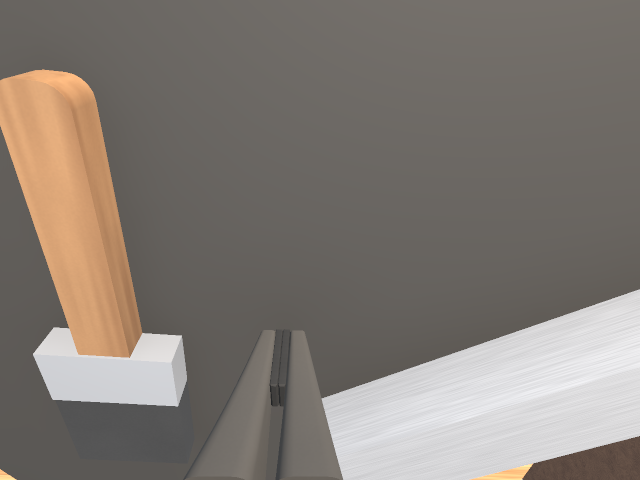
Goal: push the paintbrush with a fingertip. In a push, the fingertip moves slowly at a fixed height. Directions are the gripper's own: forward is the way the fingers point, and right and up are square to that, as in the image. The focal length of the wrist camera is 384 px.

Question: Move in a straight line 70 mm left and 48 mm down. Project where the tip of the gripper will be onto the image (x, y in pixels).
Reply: (122, 418)

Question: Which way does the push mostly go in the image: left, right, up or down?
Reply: left

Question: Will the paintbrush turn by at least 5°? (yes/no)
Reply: yes
